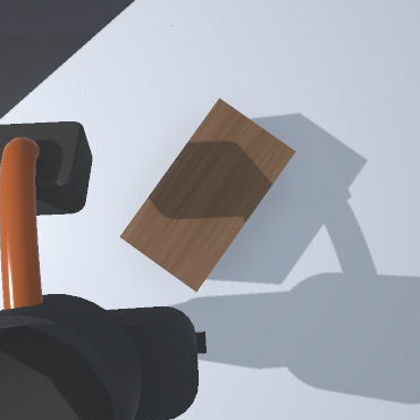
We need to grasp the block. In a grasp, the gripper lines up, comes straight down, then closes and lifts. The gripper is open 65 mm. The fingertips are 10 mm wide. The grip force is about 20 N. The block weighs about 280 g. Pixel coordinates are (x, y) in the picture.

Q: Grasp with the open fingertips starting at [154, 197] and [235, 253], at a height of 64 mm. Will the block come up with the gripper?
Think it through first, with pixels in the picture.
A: Way in: a finger hits the block at [157, 192].
Answer: No
